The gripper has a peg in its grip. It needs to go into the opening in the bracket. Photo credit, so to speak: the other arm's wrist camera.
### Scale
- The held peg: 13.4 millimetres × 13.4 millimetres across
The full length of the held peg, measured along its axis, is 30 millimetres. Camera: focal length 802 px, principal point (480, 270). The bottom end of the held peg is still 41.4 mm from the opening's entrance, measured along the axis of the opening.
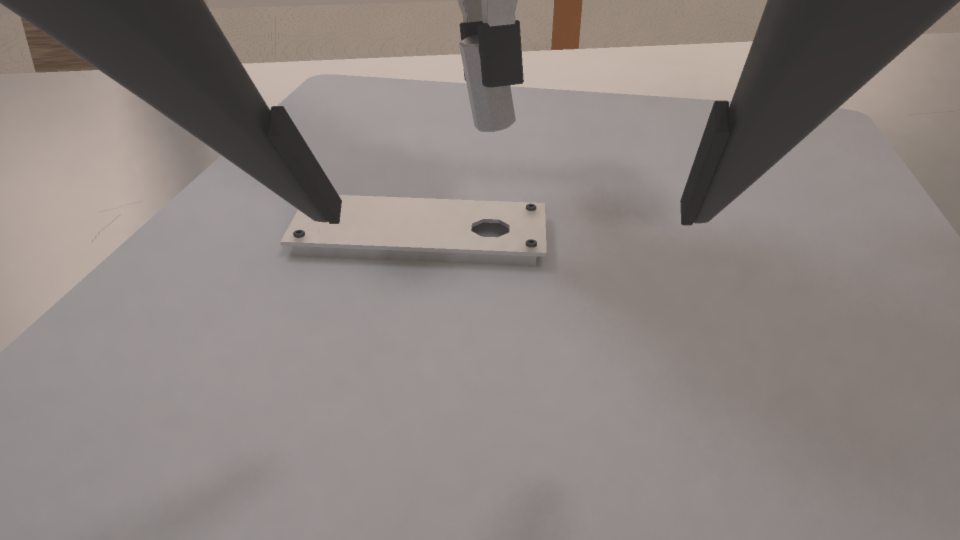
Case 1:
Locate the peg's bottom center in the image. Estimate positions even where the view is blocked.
(495, 125)
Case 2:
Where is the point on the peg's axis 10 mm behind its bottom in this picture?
(490, 97)
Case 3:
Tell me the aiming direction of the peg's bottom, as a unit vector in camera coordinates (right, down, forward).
[0.17, 0.85, 0.49]
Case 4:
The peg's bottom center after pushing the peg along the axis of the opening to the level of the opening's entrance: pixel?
(492, 231)
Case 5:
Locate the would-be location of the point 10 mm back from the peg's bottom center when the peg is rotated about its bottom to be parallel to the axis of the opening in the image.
(496, 97)
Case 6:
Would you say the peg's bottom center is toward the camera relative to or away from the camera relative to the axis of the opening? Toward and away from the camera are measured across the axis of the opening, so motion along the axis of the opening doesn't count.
Toward
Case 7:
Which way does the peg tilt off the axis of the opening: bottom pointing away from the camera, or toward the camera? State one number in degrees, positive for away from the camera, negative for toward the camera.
-1
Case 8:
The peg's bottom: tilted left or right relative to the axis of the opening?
Right
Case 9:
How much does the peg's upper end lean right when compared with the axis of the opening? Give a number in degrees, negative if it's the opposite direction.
-11
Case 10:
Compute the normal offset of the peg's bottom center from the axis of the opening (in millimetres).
2.6 mm
